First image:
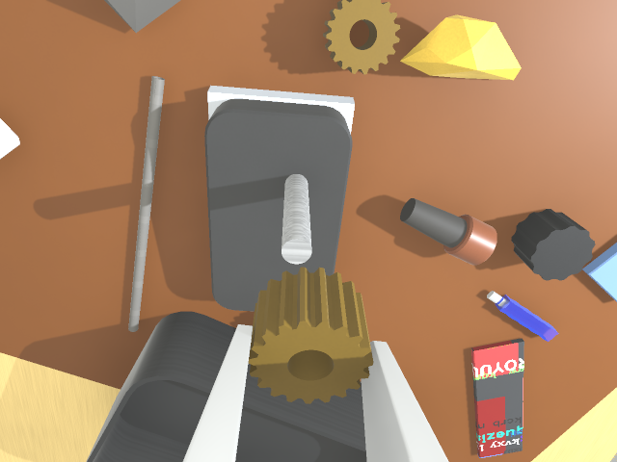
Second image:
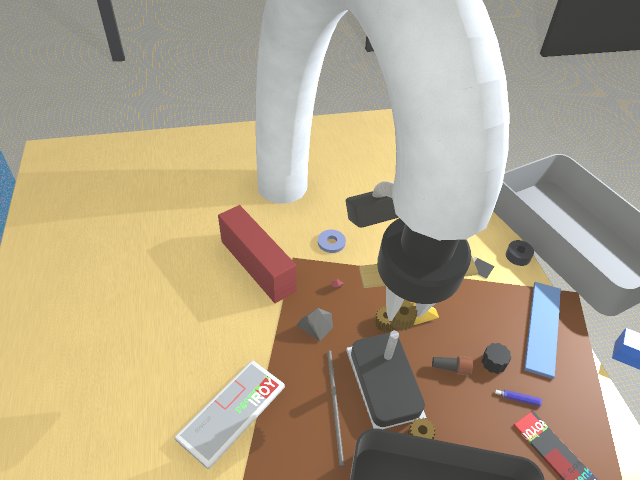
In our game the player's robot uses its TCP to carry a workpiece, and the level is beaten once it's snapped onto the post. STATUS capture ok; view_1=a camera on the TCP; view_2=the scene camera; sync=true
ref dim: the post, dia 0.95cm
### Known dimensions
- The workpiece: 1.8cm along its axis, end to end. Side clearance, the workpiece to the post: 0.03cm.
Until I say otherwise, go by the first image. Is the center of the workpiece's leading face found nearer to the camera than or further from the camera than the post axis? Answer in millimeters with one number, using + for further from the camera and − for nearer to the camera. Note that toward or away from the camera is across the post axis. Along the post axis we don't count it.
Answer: -1.1
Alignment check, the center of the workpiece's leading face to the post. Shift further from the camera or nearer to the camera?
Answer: Further
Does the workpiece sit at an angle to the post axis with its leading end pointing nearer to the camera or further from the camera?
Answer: Nearer
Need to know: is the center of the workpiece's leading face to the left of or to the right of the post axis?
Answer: Right
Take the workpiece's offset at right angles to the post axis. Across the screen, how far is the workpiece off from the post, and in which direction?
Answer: 3.3 mm to the right
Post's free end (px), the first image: x=296, y=251
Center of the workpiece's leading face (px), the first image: x=309, y=309
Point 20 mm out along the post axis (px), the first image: x=296, y=292
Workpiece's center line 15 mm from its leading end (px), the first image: x=310, y=356
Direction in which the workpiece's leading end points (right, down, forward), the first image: [-0.02, -0.55, 0.83]
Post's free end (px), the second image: x=394, y=334
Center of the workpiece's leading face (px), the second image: x=401, y=319
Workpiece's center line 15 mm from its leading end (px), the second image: x=403, y=311
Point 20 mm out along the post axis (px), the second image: x=397, y=324
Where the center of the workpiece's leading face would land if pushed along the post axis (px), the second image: x=397, y=332
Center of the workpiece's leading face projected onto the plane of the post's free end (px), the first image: x=307, y=248
